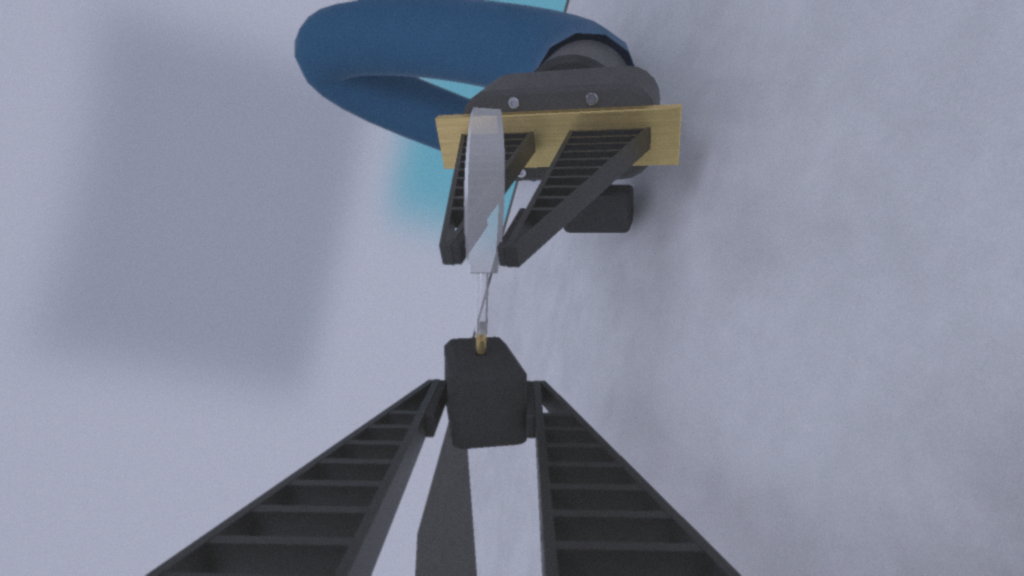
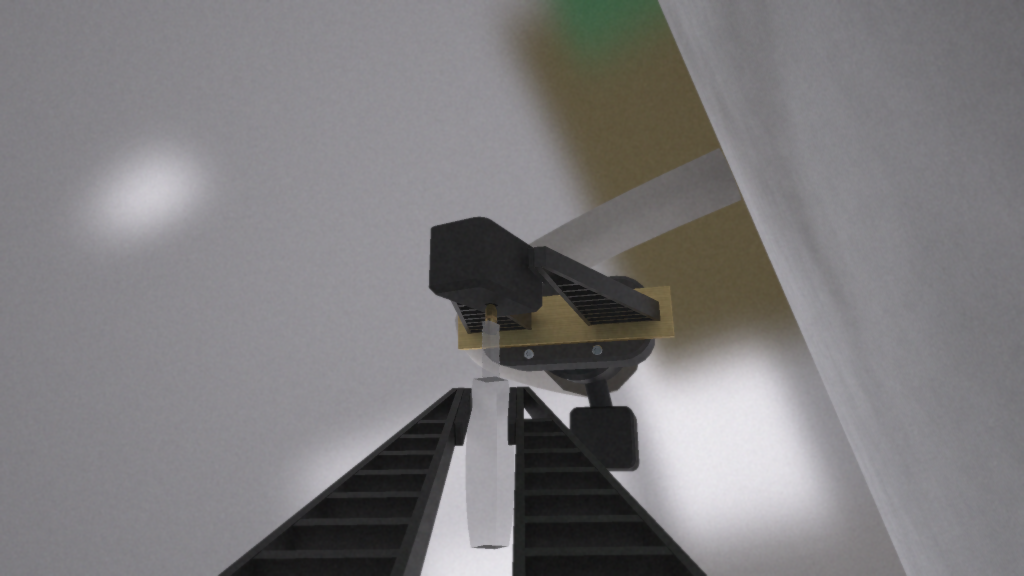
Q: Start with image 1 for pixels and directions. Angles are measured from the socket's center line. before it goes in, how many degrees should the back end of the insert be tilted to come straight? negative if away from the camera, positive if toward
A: +4°
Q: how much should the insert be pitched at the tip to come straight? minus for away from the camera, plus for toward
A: -4°
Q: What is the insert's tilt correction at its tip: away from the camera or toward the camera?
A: The tip needs 4° away from the camera.
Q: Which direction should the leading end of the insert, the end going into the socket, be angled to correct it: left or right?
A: right
